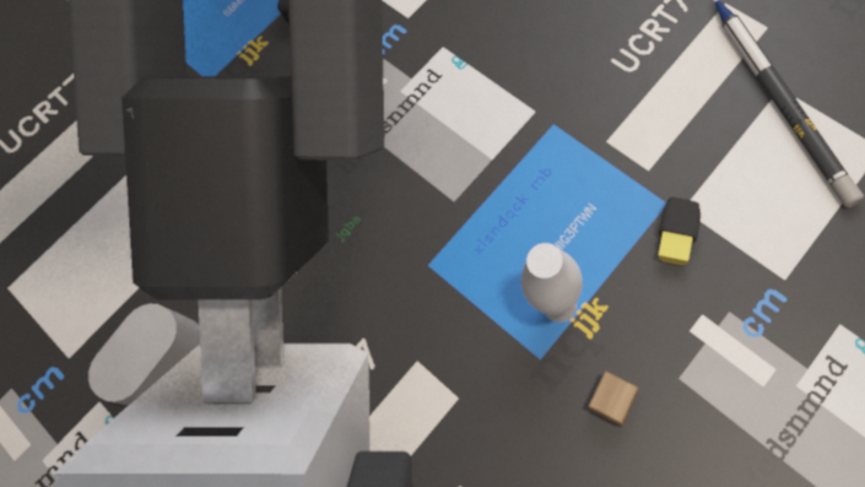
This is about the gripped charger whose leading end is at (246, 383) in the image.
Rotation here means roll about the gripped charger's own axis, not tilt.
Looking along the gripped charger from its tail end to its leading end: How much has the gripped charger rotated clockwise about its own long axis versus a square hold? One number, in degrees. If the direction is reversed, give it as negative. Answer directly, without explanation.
-6
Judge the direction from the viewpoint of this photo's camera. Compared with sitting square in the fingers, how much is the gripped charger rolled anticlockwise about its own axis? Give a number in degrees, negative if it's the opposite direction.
6
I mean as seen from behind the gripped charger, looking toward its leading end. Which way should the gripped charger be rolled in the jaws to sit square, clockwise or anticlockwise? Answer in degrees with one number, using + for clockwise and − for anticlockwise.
6
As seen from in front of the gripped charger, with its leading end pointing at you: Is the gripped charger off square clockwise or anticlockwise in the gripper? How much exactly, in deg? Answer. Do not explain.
clockwise, 6°
